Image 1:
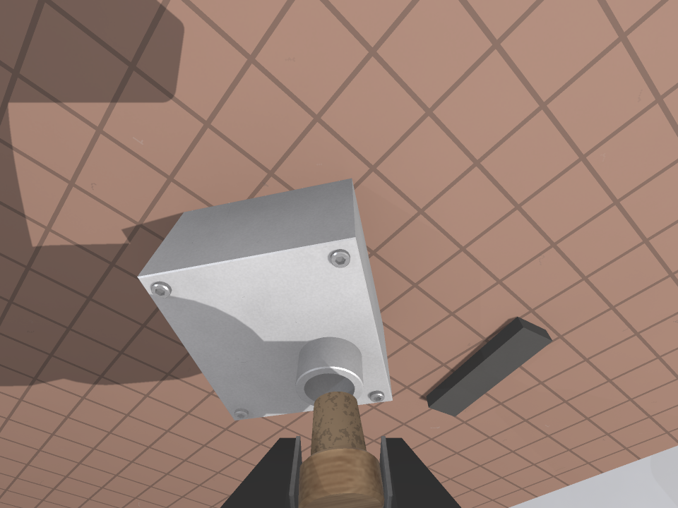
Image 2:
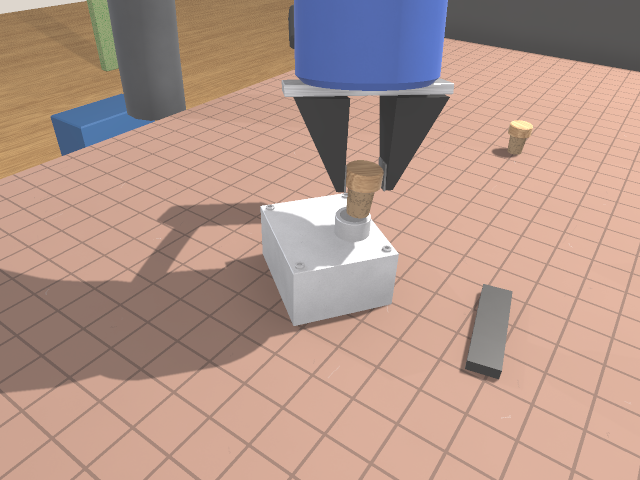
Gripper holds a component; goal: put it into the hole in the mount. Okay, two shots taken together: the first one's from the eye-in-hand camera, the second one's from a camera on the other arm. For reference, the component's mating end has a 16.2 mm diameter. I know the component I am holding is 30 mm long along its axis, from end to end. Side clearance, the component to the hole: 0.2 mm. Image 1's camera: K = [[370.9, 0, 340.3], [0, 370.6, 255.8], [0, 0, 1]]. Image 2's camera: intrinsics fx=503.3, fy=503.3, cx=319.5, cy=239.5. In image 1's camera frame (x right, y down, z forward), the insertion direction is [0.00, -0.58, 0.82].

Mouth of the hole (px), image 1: (329, 389)
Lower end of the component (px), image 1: (335, 404)
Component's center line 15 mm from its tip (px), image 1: (338, 450)
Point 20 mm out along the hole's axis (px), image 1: (327, 450)
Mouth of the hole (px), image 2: (353, 215)
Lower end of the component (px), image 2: (357, 212)
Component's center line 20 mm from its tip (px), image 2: (362, 183)
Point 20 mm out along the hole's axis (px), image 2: (355, 187)
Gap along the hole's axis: 3.7 mm
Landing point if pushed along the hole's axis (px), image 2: (357, 217)
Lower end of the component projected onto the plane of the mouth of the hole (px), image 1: (335, 394)

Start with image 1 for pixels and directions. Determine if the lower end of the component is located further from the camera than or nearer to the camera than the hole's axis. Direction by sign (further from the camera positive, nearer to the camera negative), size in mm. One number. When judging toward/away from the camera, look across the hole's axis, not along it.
2.7

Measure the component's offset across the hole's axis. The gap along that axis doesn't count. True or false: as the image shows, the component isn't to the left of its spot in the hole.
True

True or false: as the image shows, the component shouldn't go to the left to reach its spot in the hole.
False
